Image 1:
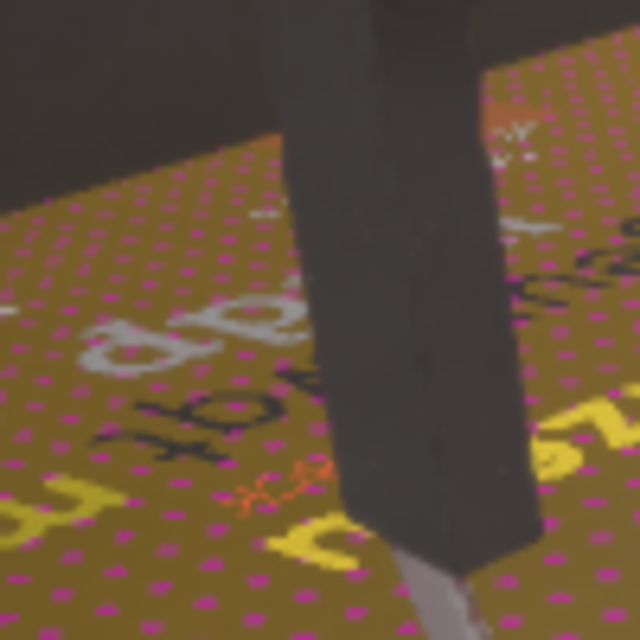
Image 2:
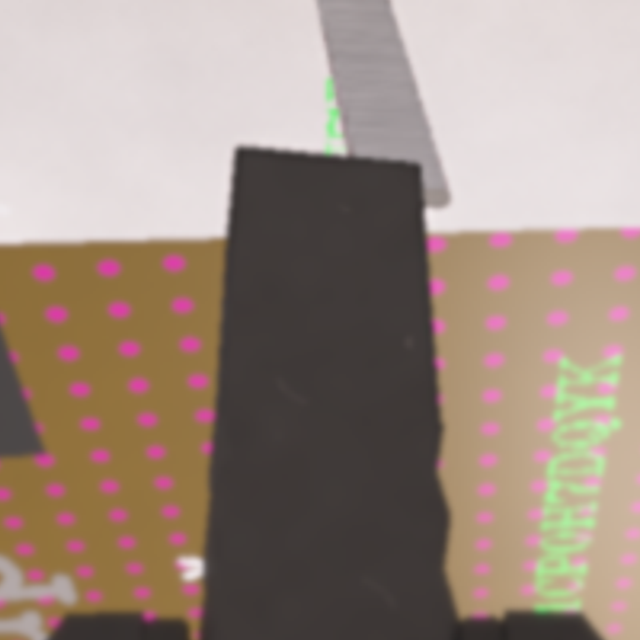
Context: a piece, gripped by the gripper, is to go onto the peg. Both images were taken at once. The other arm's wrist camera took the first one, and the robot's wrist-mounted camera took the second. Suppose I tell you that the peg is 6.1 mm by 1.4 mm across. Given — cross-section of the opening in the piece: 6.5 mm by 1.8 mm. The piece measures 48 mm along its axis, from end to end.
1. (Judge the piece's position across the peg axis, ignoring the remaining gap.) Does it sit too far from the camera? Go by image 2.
No.

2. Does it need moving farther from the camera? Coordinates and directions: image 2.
Yes.

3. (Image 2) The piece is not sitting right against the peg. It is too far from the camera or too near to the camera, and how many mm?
Too near to the camera, by 2.4 mm.

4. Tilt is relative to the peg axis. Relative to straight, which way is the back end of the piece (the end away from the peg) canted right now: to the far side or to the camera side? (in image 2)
Far side

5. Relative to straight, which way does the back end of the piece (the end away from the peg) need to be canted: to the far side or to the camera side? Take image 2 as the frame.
Camera side

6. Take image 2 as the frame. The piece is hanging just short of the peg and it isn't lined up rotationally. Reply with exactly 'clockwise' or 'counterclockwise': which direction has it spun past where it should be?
clockwise

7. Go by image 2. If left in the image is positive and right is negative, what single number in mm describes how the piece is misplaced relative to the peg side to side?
+4.8 mm

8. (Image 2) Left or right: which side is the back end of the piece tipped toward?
Left

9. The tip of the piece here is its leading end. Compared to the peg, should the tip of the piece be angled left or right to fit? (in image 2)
Left.

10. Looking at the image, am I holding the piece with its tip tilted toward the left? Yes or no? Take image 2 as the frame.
No
